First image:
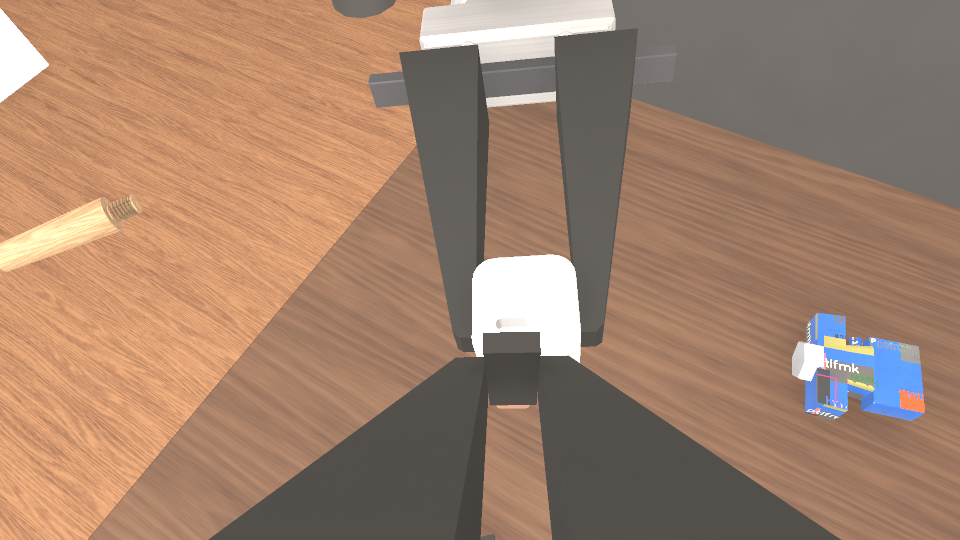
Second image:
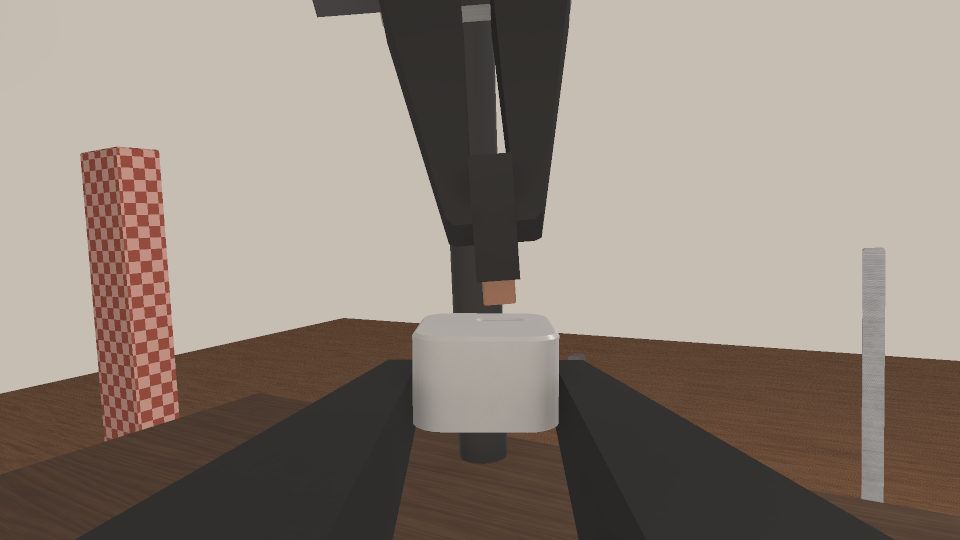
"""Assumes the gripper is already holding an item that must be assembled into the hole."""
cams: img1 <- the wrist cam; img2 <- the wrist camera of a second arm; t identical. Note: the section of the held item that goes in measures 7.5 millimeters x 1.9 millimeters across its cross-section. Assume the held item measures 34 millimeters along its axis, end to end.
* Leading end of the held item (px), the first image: (513, 404)
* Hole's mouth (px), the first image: (513, 322)
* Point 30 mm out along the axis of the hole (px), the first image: (501, 256)
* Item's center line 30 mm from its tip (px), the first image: (511, 351)
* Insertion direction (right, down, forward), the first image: [0.13, 0.51, 0.85]
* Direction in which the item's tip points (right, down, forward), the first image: [0.05, 0.51, 0.86]
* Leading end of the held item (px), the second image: (500, 304)
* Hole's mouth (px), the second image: (500, 319)
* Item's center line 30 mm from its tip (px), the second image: (490, 172)
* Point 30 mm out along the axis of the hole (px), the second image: (500, 165)
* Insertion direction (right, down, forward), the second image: [0.00, 1.00, 0.07]
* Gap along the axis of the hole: 0.4 mm
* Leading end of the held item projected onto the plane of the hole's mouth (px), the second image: (500, 305)
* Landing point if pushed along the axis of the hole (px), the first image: (513, 404)
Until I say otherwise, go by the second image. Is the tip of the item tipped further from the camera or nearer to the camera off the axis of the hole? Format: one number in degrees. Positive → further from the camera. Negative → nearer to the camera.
0
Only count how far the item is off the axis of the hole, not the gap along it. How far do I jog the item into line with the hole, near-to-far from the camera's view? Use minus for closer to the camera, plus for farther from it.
-20.0 mm
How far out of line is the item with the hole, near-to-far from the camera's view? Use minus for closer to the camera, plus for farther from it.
+20.0 mm
